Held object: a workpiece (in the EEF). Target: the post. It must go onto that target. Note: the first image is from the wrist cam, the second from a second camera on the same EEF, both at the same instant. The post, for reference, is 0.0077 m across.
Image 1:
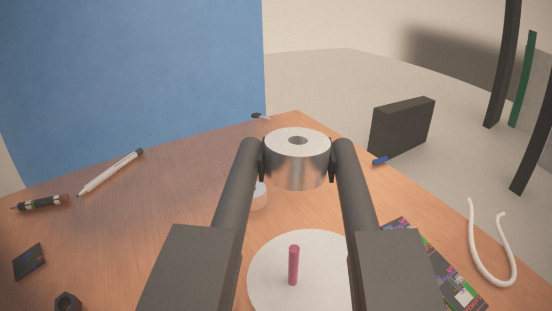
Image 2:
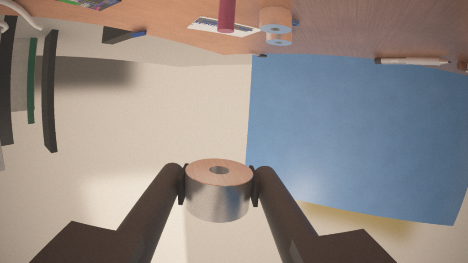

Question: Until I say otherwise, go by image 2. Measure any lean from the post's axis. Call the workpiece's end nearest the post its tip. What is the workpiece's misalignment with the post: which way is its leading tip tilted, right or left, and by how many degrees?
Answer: Right, 2 degrees
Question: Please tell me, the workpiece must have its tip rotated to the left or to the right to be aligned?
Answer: To the left.
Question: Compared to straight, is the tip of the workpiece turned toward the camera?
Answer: Yes
